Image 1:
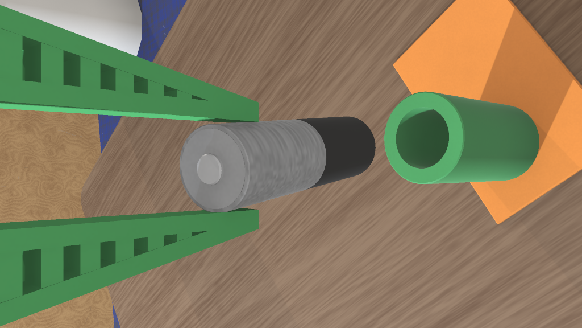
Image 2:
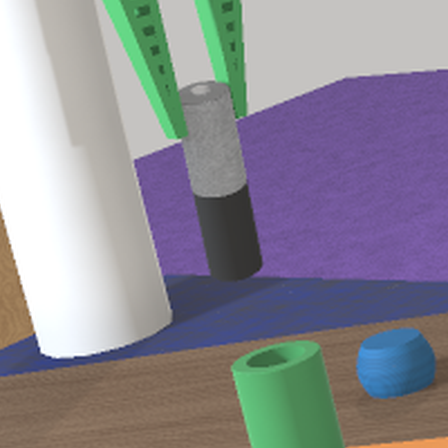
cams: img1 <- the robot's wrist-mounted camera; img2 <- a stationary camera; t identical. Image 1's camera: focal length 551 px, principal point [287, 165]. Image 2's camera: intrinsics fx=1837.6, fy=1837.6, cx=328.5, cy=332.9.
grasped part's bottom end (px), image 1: [347, 146]
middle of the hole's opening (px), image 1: [421, 137]
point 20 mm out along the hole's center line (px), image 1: [386, 135]
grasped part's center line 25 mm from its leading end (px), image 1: [307, 153]
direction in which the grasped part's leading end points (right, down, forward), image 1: [0.52, -0.10, 0.85]
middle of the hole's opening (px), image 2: [275, 356]
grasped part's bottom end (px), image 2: [236, 268]
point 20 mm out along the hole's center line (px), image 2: [262, 301]
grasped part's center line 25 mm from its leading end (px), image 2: [223, 202]
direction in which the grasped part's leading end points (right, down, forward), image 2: [0.15, 0.84, 0.52]
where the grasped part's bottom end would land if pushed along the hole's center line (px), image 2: [259, 358]
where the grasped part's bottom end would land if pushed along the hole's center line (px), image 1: [408, 148]
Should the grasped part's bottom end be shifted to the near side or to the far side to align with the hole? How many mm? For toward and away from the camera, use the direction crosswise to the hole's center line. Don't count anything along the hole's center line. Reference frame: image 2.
2 mm to the near side
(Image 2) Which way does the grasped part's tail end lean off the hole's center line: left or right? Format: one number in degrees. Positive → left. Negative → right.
-2
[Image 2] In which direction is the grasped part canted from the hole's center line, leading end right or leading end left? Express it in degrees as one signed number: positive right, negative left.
-2
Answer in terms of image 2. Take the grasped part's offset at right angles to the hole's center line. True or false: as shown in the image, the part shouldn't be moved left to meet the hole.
True
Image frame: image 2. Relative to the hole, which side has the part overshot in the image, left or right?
Left
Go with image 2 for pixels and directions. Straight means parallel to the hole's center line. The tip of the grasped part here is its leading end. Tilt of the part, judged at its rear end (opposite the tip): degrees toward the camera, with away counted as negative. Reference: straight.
16°
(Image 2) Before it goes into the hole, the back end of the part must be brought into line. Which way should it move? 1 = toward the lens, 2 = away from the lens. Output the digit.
2
